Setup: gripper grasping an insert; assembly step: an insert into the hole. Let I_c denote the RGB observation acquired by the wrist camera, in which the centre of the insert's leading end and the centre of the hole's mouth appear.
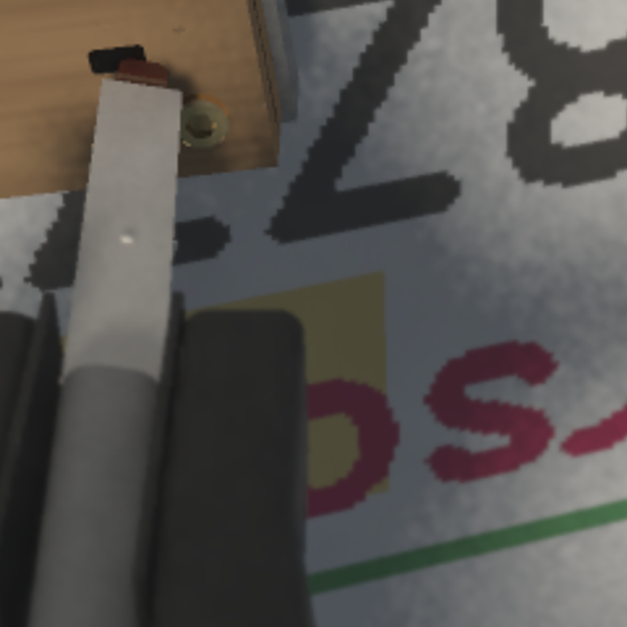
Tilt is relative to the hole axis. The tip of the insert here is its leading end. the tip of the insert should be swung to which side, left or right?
right
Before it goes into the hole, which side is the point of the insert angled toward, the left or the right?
It's angled toward the left.
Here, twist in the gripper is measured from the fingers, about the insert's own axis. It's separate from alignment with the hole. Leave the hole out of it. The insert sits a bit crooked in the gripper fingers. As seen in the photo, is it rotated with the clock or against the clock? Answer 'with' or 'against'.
with
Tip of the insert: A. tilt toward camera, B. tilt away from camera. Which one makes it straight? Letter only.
A
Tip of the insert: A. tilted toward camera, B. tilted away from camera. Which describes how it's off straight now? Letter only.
B
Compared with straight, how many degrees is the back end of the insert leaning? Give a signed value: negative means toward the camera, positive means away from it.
-2°
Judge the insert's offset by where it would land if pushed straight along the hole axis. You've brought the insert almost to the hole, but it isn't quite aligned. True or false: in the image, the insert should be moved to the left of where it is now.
True
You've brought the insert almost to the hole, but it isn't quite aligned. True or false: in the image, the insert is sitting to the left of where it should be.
False
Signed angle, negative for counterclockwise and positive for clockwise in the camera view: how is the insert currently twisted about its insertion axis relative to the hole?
20°
